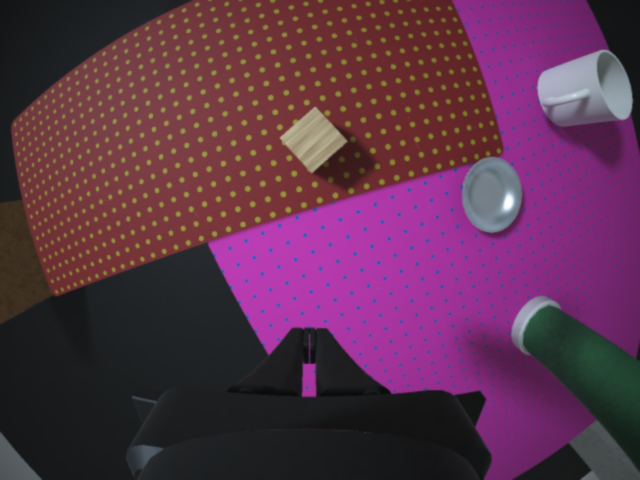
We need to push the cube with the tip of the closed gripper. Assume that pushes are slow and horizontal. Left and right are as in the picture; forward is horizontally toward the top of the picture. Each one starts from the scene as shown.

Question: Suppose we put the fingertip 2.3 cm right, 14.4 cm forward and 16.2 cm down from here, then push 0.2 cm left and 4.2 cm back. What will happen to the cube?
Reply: It slides, and turns clockwise by about 25° (seen from above).

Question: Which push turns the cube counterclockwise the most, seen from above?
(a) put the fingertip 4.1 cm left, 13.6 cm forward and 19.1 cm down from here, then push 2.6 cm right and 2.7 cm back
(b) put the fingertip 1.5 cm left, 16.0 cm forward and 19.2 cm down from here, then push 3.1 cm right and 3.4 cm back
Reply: (a)

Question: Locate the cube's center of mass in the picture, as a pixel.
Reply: (313, 142)

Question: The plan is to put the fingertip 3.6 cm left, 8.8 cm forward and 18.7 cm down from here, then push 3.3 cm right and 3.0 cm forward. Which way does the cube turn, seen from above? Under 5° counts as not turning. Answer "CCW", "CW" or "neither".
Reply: CW

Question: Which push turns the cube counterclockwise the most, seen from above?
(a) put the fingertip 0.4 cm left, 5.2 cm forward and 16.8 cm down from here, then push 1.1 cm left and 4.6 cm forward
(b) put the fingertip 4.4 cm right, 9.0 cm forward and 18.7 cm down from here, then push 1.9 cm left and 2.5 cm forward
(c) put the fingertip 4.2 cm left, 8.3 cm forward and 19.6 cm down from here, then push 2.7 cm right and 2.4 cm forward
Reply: (b)

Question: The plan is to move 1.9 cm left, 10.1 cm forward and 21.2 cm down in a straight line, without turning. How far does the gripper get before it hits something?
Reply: About 18.4 cm

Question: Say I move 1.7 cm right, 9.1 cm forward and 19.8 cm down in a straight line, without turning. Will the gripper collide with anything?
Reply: Yes

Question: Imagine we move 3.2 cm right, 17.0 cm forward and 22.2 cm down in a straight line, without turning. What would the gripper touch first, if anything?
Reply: The cube
